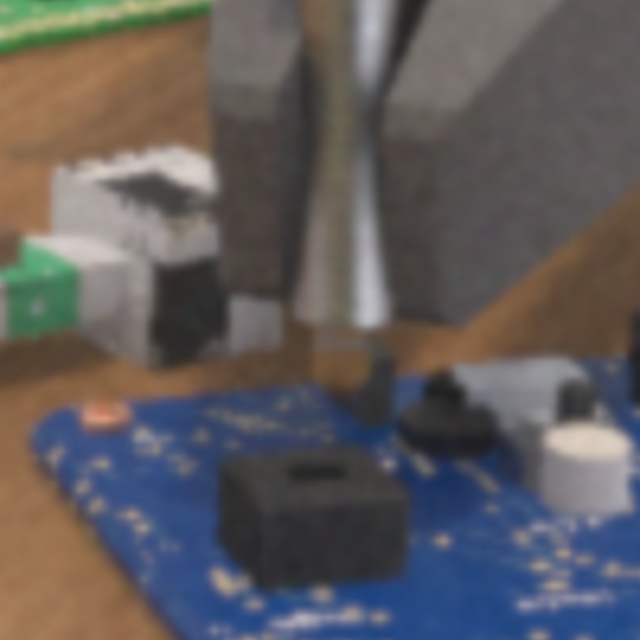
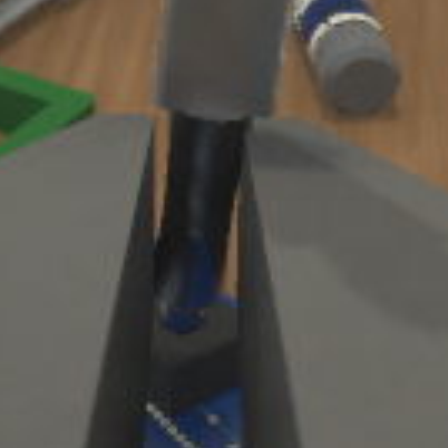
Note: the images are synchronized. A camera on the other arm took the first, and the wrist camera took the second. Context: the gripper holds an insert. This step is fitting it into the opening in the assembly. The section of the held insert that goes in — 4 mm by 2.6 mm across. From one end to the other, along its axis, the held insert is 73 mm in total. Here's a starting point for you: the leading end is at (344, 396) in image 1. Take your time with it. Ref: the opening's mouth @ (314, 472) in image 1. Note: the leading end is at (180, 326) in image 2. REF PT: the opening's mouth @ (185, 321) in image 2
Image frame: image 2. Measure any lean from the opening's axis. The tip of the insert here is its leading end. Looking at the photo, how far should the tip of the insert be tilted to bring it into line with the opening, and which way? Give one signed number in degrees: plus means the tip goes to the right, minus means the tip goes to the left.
5°
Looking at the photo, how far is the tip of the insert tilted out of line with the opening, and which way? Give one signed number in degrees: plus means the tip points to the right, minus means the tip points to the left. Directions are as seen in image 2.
-5°
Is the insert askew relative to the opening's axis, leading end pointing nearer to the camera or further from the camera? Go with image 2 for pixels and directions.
further
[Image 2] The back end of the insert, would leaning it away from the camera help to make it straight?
Yes
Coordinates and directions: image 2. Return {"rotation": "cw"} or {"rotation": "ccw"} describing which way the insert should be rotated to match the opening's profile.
{"rotation": "ccw"}
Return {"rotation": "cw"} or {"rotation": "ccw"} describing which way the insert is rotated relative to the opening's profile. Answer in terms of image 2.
{"rotation": "cw"}
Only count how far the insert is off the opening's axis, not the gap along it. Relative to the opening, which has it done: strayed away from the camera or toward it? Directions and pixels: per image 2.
toward
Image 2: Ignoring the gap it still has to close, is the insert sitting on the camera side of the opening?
Yes
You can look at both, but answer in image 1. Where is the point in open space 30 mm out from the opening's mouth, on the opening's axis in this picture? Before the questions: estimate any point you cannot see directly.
(338, 38)
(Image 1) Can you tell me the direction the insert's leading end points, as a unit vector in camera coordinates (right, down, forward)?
[0.00, 0.98, 0.22]
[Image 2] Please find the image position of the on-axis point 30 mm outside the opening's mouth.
(187, 55)
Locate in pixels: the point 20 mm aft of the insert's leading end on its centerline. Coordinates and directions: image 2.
(203, 172)
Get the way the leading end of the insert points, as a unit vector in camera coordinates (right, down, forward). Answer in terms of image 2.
[-0.12, 0.75, 0.65]
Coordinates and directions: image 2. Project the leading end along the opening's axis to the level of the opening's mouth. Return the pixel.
(180, 356)
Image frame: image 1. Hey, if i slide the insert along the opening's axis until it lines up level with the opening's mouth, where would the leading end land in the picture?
(341, 447)
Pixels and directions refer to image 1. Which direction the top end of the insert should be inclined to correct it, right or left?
It should be inclined to the right.
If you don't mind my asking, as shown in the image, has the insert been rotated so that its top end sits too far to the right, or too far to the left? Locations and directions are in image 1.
Its top end sits 3° too far to the left.
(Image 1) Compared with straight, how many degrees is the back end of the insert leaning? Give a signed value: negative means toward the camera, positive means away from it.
+10°
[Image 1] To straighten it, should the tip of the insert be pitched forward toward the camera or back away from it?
The tip should be pitched back away from the camera.
